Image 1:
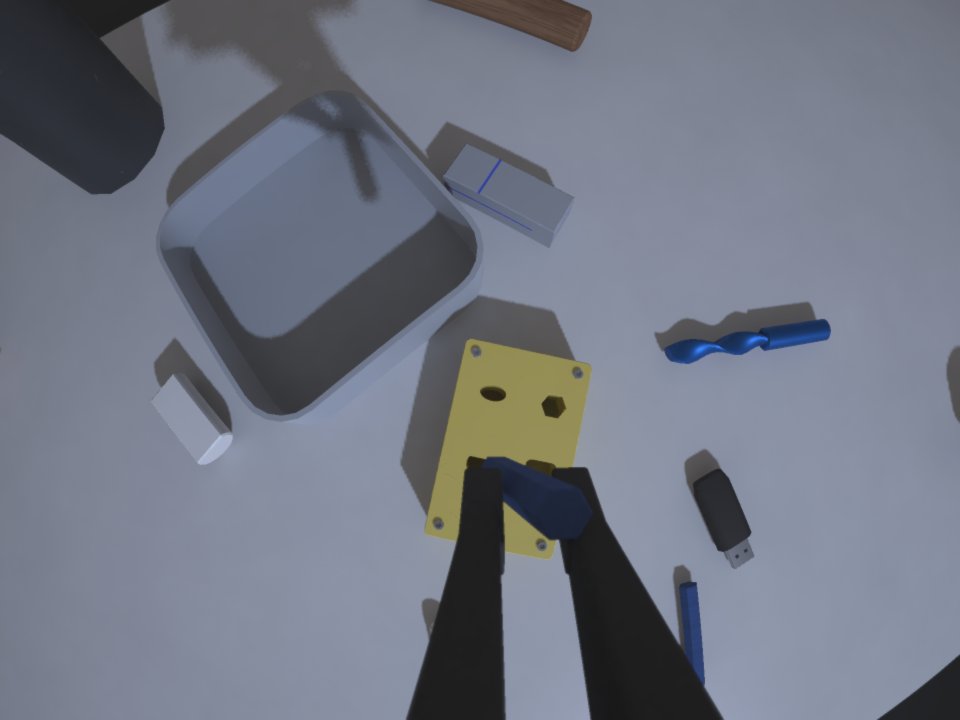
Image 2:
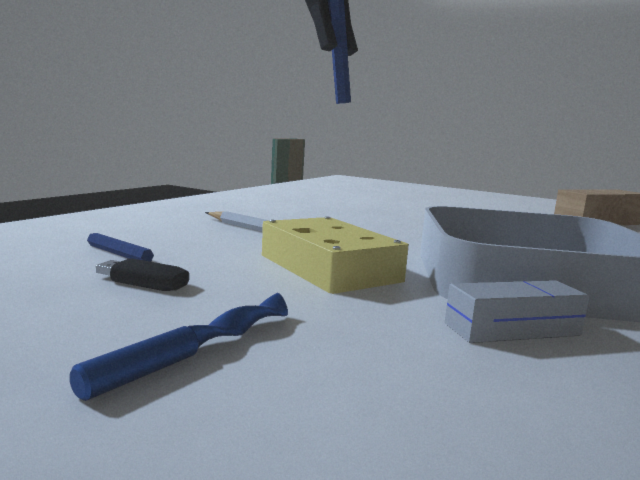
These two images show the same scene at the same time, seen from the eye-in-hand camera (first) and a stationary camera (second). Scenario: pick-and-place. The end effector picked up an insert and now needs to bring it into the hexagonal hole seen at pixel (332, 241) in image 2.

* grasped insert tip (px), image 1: (495, 471)
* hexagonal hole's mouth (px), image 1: (553, 406)
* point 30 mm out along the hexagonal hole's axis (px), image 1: (565, 400)
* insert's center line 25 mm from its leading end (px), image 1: (517, 485)
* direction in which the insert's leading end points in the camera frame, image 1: [-0.16, 0.09, 0.98]
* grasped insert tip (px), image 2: (343, 103)
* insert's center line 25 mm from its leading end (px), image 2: (340, 58)
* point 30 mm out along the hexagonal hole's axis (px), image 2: (335, 188)
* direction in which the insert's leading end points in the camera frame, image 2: [0.09, 0.95, 0.30]
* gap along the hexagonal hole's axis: 76.9 mm
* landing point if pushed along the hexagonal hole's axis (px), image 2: (334, 229)
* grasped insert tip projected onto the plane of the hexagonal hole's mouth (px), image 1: (491, 460)

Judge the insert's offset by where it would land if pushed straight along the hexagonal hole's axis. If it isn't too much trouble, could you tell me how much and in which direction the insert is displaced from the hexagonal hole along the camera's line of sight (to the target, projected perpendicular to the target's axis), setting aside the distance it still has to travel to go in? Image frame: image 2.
33.9 mm away from the camera

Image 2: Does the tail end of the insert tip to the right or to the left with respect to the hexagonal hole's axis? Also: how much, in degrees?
9 deg left

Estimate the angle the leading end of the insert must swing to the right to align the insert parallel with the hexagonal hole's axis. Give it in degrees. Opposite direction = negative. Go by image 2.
-9

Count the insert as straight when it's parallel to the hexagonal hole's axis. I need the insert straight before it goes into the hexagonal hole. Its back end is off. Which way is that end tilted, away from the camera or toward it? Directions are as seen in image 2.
Toward the camera.

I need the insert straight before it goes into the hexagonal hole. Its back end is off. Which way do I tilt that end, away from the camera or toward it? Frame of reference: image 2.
Away from the camera.

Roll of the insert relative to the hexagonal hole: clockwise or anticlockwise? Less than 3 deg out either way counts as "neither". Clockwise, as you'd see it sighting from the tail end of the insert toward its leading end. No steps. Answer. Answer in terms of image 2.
anticlockwise

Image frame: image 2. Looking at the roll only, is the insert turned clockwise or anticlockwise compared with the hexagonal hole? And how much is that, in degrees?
12 deg anticlockwise

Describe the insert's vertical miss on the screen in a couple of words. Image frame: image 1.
Too far down

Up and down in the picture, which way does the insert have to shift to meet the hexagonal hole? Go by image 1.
Up
